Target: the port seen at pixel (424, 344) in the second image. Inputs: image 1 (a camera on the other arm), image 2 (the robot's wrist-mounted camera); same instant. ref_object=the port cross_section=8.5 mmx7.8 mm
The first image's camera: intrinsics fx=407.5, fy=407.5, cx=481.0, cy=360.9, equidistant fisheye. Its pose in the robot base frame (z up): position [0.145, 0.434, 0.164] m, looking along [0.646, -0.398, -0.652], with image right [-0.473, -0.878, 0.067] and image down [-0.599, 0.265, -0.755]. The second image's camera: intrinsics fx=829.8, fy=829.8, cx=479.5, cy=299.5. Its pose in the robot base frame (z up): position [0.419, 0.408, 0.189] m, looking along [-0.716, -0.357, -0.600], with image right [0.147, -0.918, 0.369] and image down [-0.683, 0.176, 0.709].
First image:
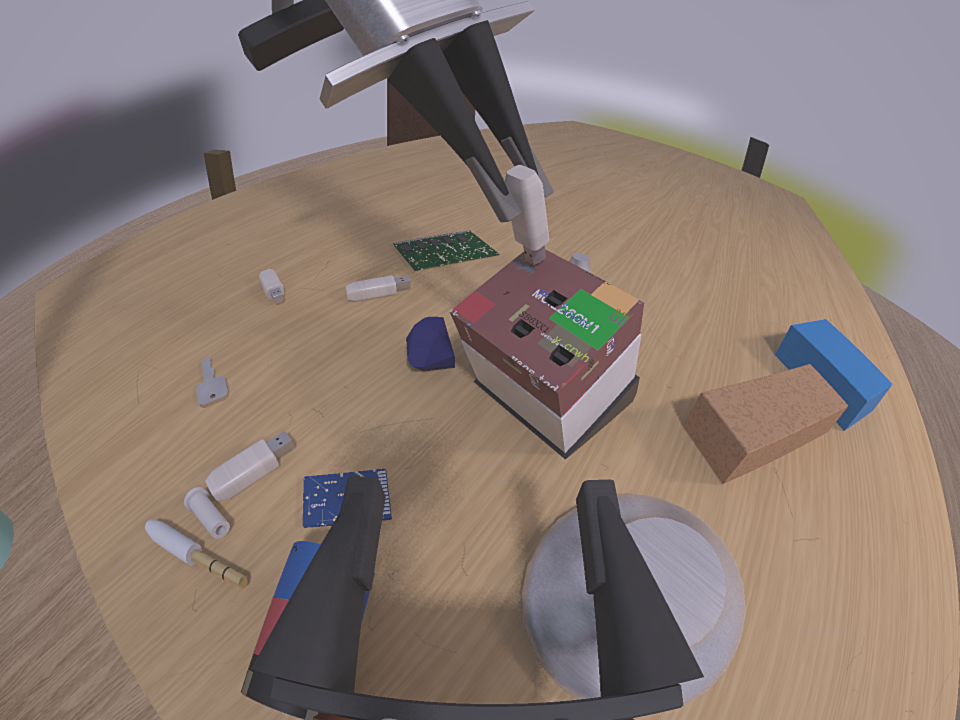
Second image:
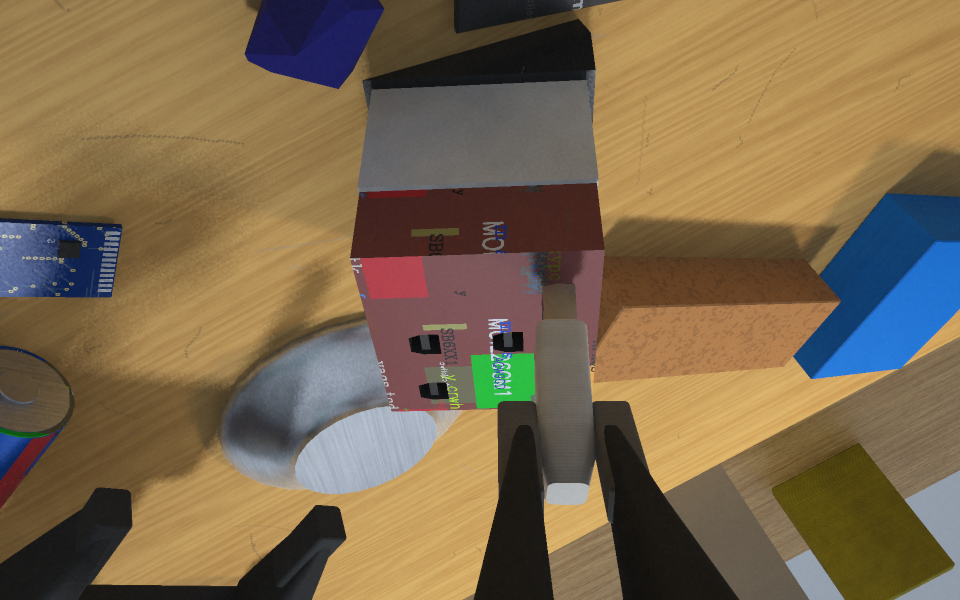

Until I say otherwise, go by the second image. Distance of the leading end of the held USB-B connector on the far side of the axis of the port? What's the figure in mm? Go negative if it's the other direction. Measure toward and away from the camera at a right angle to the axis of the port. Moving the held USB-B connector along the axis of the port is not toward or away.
-24.8
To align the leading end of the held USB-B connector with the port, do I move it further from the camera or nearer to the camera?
further
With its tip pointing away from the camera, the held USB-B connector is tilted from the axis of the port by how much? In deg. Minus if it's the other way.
-3
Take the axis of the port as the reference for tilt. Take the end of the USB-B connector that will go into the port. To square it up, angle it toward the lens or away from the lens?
Away from the lens
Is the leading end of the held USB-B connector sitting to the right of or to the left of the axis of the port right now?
right
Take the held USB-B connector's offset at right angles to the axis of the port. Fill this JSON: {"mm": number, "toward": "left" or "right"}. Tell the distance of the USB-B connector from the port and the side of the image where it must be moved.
{"mm": 32.4, "toward": "left"}
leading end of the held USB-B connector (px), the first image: (534, 258)
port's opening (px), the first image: (521, 329)
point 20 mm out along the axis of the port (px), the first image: (514, 297)
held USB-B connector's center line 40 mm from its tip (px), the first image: (524, 190)
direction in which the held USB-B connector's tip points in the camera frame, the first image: [0.20, 0.52, 0.83]
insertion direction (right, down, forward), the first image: [0.22, 0.55, 0.80]
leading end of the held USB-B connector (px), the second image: (557, 293)
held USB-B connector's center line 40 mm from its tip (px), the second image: (565, 451)
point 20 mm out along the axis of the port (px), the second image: (420, 411)
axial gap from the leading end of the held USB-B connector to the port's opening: 3.1 mm
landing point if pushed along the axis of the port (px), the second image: (557, 283)
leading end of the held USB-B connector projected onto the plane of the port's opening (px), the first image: (535, 263)
